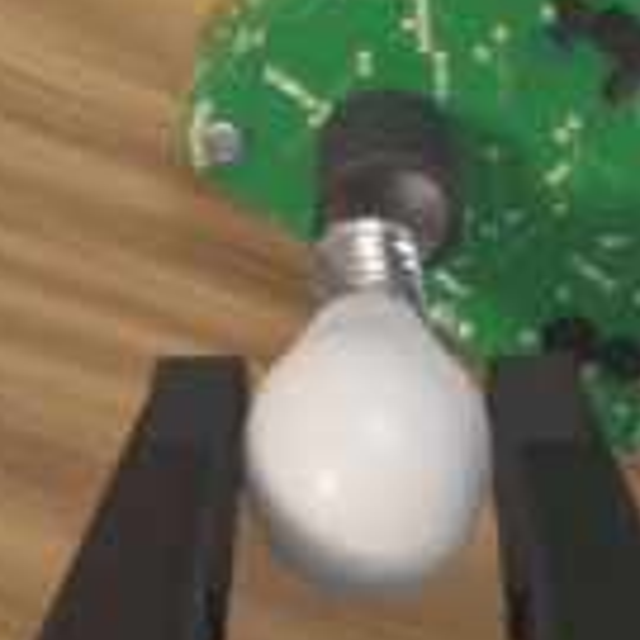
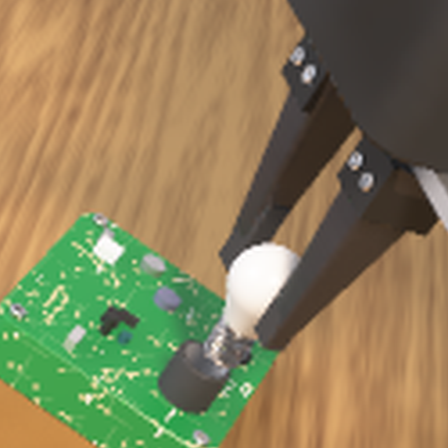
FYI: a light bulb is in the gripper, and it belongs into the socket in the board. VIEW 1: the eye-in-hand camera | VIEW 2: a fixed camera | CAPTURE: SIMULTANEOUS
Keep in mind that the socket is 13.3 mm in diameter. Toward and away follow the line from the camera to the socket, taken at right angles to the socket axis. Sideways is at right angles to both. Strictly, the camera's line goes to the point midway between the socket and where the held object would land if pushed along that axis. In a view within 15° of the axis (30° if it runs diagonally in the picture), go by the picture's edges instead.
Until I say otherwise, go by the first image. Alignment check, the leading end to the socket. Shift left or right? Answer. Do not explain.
right

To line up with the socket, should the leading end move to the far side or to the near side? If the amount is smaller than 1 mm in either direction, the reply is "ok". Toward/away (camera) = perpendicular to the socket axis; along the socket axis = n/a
near side

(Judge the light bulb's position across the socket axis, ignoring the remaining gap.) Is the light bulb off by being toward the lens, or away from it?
Away from the lens, 2 mm.

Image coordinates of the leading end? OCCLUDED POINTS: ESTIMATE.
(367, 261)

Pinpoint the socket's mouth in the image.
(388, 220)

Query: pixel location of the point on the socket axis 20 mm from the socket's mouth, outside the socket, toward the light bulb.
(391, 357)

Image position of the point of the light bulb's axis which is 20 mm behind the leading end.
(367, 406)

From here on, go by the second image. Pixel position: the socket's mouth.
(205, 360)

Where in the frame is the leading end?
(221, 355)

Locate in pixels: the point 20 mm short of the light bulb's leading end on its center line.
(257, 301)

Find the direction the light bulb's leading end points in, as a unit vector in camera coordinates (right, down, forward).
[-0.47, 0.69, 0.55]

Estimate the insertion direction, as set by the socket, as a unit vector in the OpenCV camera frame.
[-0.47, 0.69, 0.55]

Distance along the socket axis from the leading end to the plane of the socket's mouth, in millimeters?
4 mm

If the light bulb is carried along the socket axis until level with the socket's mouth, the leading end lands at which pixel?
(213, 366)

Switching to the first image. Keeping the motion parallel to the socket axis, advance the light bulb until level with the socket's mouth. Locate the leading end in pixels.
(367, 233)
